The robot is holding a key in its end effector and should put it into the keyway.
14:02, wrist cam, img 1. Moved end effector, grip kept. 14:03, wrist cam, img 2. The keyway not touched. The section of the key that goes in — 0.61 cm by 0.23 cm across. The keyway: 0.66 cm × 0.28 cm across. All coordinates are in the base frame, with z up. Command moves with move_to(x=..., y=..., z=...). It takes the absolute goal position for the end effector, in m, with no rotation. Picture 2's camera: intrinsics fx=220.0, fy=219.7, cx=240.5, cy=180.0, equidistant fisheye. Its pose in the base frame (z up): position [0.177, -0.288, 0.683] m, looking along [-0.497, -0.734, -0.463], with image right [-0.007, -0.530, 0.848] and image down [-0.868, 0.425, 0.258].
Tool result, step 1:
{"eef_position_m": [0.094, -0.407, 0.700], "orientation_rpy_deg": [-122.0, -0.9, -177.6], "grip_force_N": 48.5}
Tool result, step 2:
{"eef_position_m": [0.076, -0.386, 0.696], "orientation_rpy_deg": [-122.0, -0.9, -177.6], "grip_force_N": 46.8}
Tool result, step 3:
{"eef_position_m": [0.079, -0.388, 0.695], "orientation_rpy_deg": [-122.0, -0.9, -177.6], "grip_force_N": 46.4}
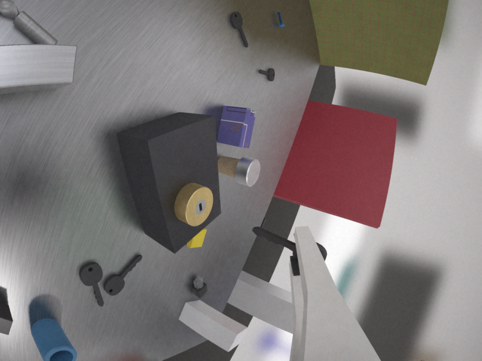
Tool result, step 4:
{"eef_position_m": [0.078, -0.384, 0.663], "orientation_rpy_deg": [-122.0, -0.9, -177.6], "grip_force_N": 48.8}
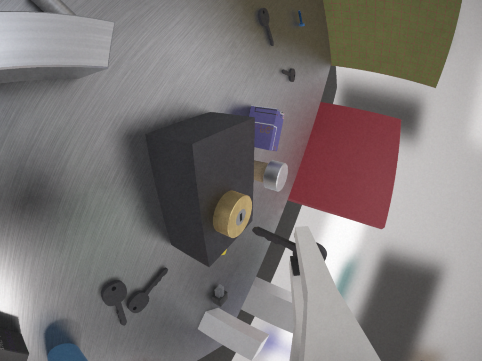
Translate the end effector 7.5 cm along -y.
move_to(x=0.078, y=-0.459, z=0.663)
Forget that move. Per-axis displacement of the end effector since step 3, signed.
[-0.001, 0.004, -0.032]
